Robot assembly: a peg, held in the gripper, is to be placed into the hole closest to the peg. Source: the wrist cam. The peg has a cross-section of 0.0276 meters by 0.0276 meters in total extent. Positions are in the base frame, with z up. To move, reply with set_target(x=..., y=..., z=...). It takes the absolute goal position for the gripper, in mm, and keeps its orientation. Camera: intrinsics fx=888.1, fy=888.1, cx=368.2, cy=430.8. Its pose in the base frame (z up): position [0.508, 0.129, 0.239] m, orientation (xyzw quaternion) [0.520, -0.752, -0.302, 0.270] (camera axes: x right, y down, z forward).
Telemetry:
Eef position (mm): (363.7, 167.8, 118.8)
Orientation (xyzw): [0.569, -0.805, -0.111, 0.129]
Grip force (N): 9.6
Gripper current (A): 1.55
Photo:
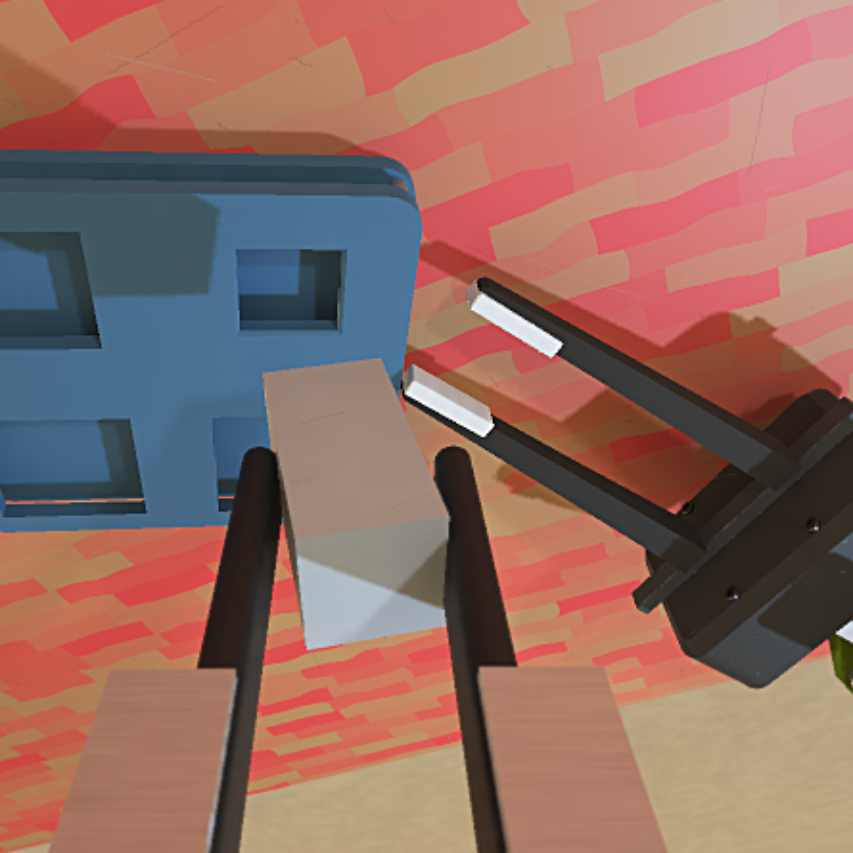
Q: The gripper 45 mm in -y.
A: set_target(x=363.7, y=122.8, z=118.8)

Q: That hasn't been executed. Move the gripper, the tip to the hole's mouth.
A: set_target(x=367.1, y=174.1, z=73.9)

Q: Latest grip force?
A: 9.6 N
